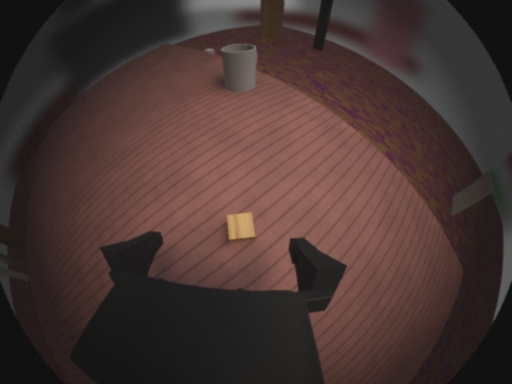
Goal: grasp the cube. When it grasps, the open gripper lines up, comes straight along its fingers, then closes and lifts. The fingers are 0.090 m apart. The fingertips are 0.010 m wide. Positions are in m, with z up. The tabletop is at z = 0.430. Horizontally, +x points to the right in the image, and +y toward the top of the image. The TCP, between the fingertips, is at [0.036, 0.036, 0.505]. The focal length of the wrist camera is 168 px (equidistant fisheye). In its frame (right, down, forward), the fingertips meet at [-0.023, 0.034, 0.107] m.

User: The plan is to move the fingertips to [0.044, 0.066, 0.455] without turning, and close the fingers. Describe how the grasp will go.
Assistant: It's held firmly, and lifts cleanly.

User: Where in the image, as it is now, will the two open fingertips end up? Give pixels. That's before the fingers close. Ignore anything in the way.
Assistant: [197, 218] and [285, 220]

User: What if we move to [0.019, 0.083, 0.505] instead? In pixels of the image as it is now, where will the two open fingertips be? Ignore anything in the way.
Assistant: [156, 181] and [262, 181]

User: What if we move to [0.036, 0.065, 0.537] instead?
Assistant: [148, 180] and [296, 181]

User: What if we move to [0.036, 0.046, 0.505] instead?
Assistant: [164, 224] and [289, 228]

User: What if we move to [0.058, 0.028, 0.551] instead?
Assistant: [151, 238] and [358, 241]

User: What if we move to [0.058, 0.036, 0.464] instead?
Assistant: [205, 247] and [304, 248]

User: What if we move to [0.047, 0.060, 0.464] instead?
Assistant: [196, 222] and [291, 224]

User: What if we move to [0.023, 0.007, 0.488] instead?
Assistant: [156, 273] and [268, 285]
